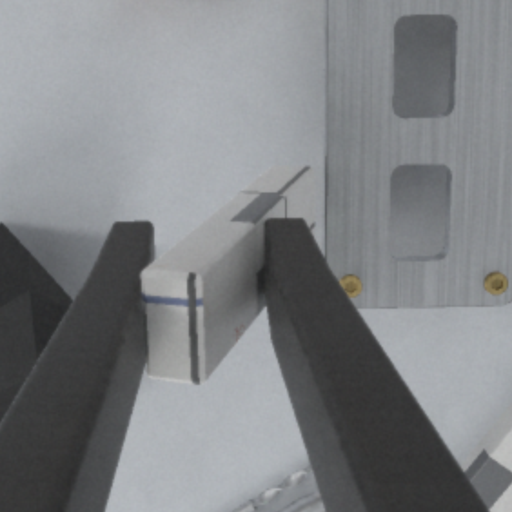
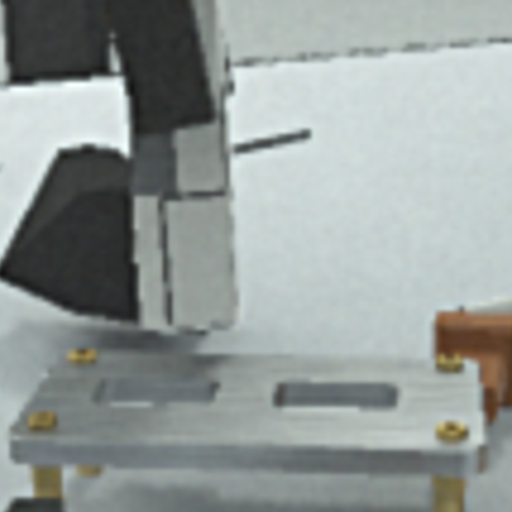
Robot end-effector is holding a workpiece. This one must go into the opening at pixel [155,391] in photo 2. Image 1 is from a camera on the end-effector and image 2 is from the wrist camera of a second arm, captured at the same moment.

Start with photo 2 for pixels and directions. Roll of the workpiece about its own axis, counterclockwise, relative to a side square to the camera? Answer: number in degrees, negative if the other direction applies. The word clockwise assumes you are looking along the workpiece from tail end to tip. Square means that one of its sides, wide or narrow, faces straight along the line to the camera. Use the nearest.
-9
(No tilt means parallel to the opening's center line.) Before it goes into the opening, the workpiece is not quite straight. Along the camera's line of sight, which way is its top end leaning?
Away from the camera
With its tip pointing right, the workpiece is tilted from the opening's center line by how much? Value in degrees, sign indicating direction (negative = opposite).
2
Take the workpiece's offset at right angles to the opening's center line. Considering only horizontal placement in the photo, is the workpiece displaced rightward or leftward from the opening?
It's displaced rightward.
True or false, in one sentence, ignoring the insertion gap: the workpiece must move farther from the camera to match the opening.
False, it must not move farther from the camera.
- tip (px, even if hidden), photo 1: (293, 205)
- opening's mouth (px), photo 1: (420, 213)
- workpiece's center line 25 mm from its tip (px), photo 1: (260, 239)
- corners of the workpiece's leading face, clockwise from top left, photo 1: (275, 168), (311, 170), (311, 242), (276, 240)
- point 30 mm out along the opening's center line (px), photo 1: (454, 242)
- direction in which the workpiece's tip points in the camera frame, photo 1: [0.35, -0.30, 0.89]
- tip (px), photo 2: (192, 329)
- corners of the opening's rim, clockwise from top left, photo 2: (102, 377), (221, 379), (211, 406), (87, 403)
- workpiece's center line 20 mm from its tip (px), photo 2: (185, 222)
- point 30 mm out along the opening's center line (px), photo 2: (147, 220)
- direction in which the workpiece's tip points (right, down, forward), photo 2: [0.06, 1.00, 0.05]
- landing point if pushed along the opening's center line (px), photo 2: (193, 340)
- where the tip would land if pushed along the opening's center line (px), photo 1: (292, 204)
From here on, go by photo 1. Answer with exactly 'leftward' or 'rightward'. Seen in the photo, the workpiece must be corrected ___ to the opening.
rightward
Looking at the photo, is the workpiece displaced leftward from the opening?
Yes
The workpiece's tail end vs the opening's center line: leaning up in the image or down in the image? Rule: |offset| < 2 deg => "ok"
down
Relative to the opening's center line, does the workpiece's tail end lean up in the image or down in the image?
down
